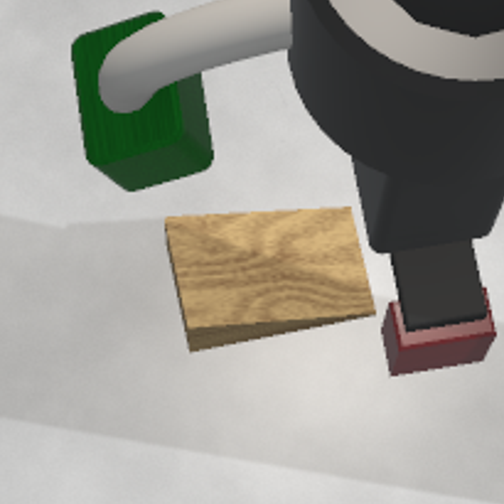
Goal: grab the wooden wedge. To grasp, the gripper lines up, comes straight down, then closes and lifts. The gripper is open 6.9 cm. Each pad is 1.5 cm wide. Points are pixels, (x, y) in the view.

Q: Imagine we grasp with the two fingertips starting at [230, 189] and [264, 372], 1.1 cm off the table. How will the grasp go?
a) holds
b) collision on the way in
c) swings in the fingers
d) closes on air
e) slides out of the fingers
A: a
